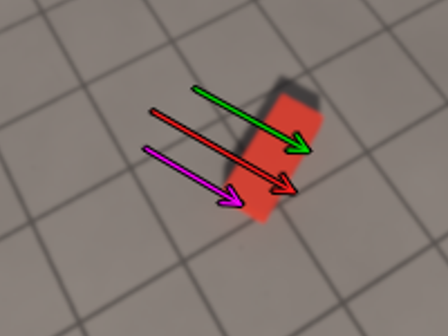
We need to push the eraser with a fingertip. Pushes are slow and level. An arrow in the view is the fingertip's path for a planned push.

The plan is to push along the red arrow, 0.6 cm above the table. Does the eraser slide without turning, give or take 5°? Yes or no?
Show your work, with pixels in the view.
The push goes from [152, 111] to [293, 191].
In the view, it goes mostly right.
The center of mass is at [273, 157].
The push's line passes below the center of mass.
Pushing right, below the center of mass, turns it counterclockwise.
Answer: No
